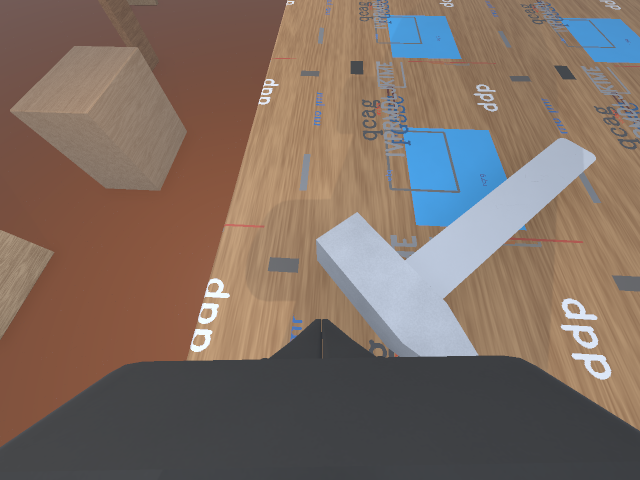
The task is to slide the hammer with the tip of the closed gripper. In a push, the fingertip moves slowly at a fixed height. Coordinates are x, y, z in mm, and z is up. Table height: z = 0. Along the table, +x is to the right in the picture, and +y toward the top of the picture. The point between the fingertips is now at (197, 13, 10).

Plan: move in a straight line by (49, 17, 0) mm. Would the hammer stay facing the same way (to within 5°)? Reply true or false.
true

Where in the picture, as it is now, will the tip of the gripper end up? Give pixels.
(401, 292)

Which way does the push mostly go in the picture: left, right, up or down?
right
